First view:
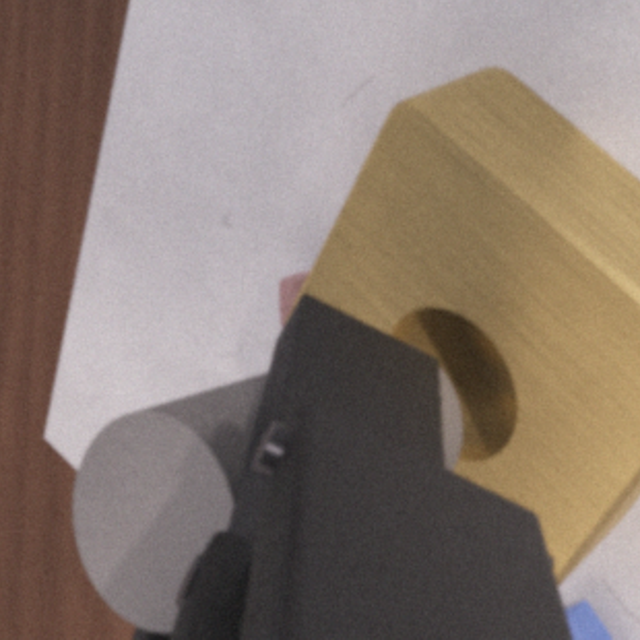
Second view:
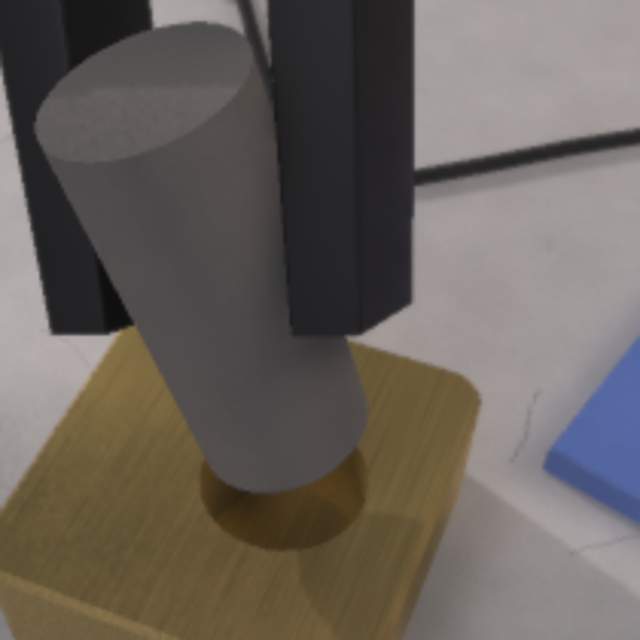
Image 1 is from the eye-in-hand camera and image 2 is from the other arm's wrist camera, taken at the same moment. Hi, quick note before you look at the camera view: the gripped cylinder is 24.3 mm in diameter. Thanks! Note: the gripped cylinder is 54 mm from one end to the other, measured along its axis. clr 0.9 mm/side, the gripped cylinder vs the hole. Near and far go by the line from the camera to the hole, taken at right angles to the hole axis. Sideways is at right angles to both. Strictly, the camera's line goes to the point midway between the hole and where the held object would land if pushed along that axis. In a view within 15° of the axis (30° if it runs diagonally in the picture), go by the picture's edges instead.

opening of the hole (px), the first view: (449, 384)
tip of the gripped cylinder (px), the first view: (391, 420)
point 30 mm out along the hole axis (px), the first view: (325, 473)
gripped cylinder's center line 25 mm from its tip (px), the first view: (296, 460)
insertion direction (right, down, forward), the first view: [0.59, -0.19, 0.78]
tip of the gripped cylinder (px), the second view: (283, 424)
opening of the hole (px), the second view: (283, 478)
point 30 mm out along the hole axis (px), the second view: (286, 344)
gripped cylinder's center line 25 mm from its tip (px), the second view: (228, 293)
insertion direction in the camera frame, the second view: [0.01, 0.56, 0.83]
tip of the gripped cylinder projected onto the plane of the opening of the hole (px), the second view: (283, 482)
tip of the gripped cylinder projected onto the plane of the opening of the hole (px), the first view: (445, 382)
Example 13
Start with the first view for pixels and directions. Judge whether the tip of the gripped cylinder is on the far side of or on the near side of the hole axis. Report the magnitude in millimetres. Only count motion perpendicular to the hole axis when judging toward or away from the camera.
far side, 0.3 mm
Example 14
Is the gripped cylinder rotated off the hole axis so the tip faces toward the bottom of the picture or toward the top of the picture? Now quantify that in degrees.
down, 7°
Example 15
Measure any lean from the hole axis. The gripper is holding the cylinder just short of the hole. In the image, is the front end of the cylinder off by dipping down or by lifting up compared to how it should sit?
down
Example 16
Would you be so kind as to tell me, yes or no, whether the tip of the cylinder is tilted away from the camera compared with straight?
Yes
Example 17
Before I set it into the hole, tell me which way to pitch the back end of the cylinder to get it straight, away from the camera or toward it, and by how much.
Away from the camera by 16°
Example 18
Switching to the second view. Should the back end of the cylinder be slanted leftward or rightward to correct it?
It should be slanted rightward.
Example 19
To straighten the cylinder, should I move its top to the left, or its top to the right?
Top to the right
